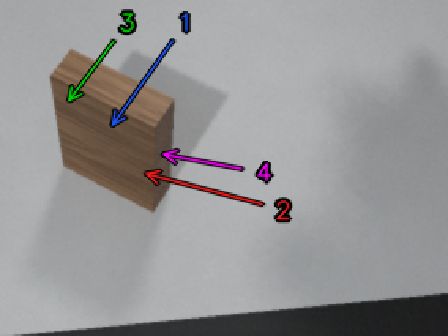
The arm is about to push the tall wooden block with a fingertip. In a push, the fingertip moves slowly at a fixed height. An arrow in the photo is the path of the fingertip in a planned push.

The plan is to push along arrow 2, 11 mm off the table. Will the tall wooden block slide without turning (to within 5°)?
Yes.
